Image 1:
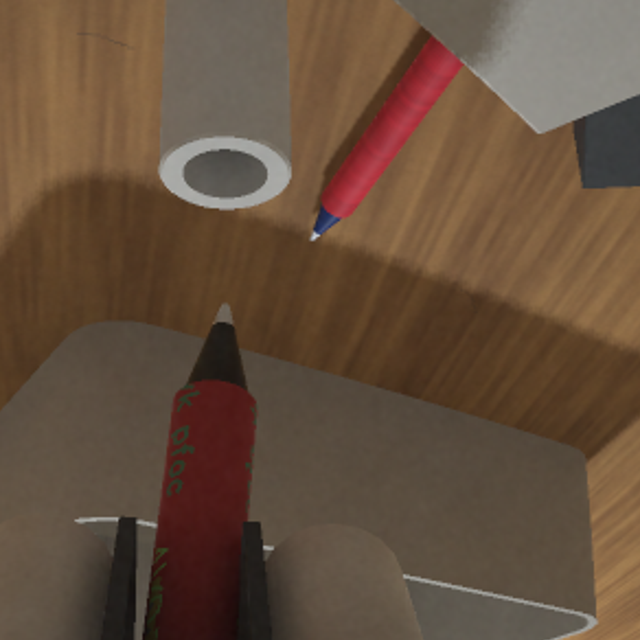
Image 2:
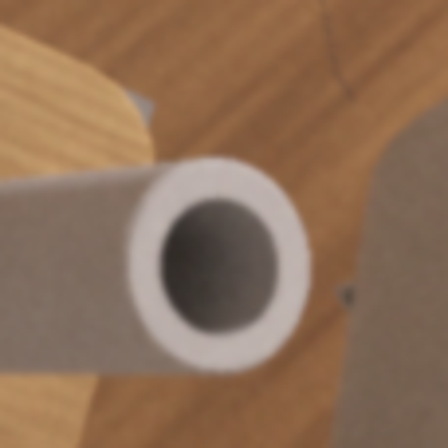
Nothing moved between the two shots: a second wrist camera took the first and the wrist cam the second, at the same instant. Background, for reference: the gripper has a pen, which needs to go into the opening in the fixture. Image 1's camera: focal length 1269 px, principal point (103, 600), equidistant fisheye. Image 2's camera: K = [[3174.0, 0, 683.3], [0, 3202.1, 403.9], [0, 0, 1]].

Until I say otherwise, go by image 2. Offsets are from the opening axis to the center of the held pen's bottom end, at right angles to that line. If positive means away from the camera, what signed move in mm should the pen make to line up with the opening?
+2.5 mm
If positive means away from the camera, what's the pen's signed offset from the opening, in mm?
-2.5 mm
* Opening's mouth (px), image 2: (220, 266)
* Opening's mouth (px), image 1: (225, 174)
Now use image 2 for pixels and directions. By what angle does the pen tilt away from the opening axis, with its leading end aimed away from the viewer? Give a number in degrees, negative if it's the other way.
5.9
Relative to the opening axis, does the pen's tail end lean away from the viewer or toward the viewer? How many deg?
Toward, 5.9 deg
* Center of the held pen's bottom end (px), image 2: (340, 290)
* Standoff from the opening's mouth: 19.6 mm
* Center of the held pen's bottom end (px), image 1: (225, 306)
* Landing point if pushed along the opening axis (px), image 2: (191, 296)
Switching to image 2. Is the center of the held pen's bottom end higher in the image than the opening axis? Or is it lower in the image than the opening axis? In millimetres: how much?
Lower, 2.0 mm
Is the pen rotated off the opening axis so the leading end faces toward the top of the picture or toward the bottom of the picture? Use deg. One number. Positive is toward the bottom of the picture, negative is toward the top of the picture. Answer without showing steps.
-10.3
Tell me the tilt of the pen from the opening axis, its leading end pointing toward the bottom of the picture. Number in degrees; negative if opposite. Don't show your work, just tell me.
-10.3
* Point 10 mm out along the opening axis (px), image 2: (293, 263)
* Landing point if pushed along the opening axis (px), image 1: (227, 158)
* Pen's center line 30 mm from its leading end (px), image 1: (200, 547)
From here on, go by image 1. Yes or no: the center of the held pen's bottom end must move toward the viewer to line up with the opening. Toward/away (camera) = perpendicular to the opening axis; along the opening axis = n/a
No
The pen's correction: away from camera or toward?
Away from the camera.
